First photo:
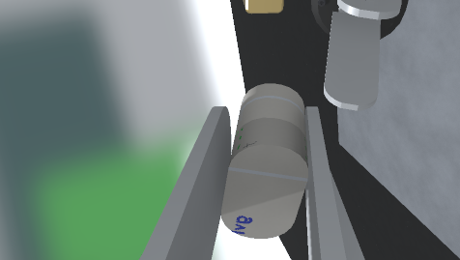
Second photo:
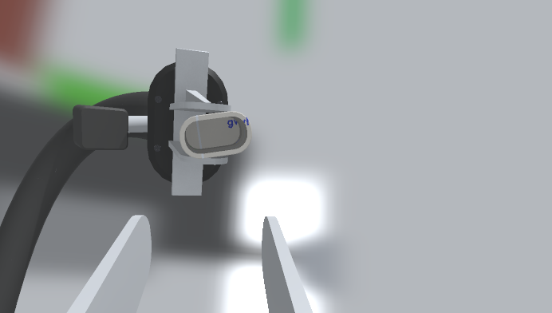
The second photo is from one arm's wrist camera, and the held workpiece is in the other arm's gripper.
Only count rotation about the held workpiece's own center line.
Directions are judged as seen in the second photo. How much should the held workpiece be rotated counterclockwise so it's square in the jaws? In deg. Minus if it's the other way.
-11
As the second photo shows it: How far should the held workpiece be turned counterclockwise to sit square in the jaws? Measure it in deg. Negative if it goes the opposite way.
-11
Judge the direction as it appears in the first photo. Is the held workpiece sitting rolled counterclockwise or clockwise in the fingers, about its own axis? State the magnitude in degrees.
11 deg clockwise
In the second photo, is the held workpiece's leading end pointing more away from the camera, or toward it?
toward
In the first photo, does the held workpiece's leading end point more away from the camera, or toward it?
away
